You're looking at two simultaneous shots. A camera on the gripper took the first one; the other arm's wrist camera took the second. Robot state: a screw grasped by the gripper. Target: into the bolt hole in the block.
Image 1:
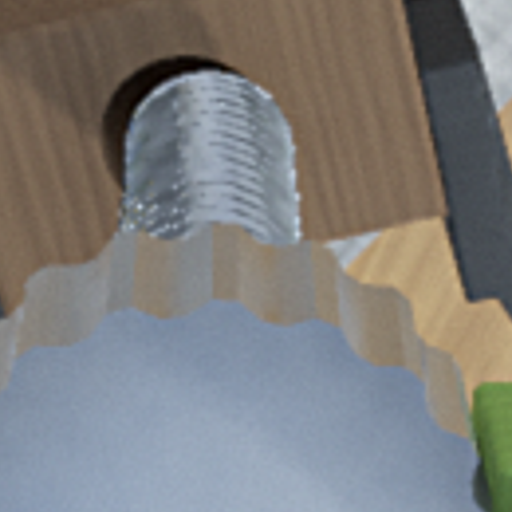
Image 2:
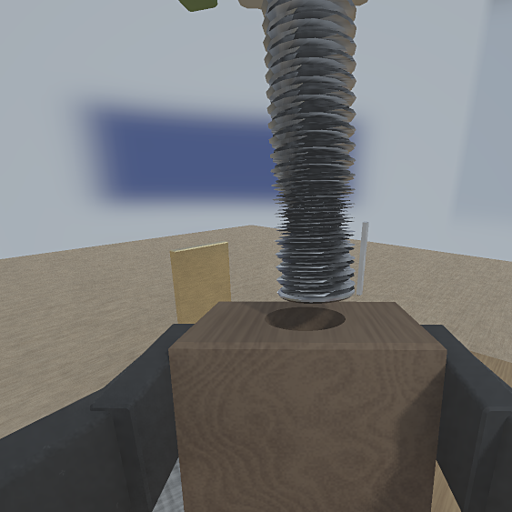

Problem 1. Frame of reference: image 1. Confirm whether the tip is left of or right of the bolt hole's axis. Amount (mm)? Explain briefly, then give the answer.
Tip at (209, 146), bolt hole at (185, 137)
Gap along the axis ≈ 6.0 mm
Pushed straight in, it lands at (207, 127)
Its miss has a component of 22.5 px right
Scale that way ≈ 8.37 px/mm
Offset = 22.5 / 8.37 = 2.7 mm
Answer: 2.7 mm right

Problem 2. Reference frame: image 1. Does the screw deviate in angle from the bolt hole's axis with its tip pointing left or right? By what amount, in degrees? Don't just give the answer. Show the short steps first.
Tip at (209, 146)
50 mm back along its center line: (207, 348)
If it were straight, that would be at (221, 337)
The difference has a component of 15.2 px left
At about 10.32 px/mm, that's 15.2 / 10.32 = 1.5 mm
Its tail end leans asin(1.5 / 50) = 2° that way, so its tip points right
Answer: 2° right

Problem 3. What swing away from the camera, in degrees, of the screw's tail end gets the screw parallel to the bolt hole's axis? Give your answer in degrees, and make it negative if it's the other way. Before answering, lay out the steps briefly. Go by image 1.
If it were straight, the screw would be seen about 22° from end-on
It's seen about 23° from end-on
Its tail end leans 23 - 22 = 1° farther from the camera, so its tip points closer to the camera
Answer: -1

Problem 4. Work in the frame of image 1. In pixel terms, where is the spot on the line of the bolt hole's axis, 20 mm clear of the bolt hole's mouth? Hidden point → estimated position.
(188, 202)

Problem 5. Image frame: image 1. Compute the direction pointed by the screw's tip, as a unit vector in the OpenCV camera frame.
[0.02, -0.46, 0.89]

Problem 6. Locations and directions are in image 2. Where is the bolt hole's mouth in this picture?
(305, 317)

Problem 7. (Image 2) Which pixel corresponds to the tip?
(316, 294)

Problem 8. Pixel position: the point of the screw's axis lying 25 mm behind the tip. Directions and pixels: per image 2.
(313, 191)

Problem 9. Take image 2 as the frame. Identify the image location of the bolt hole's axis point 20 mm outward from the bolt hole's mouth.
(305, 238)

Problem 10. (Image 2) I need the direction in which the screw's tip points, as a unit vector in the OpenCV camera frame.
[0.04, 0.97, 0.23]

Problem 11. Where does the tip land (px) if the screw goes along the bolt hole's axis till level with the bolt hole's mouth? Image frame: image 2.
(316, 316)
